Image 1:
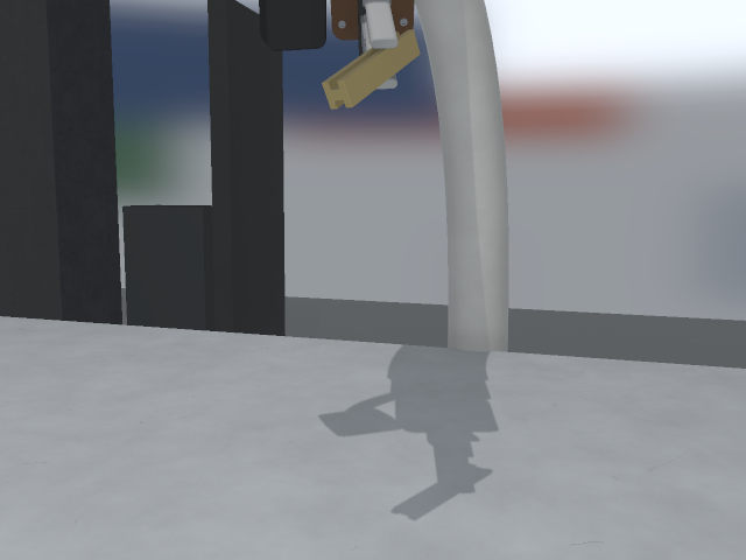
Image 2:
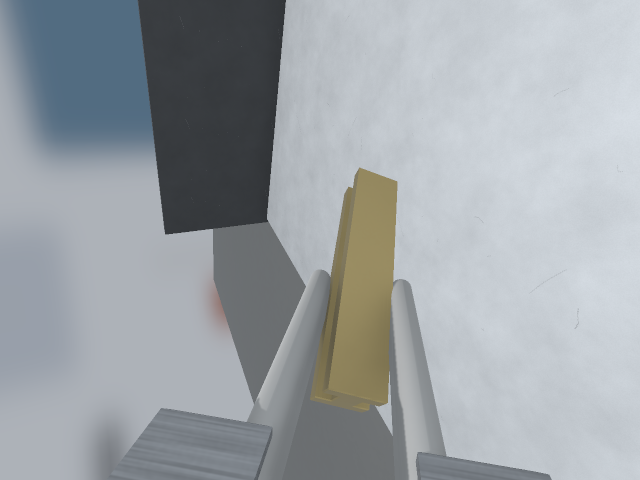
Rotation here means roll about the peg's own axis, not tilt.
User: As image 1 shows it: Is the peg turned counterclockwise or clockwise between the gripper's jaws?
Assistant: counterclockwise

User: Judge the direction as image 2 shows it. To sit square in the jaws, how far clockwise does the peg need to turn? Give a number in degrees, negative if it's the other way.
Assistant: -20

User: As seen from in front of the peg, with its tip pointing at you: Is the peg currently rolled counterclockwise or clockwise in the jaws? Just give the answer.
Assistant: counterclockwise

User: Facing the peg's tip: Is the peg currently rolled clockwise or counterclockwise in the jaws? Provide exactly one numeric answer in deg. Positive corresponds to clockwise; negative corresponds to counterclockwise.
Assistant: -20
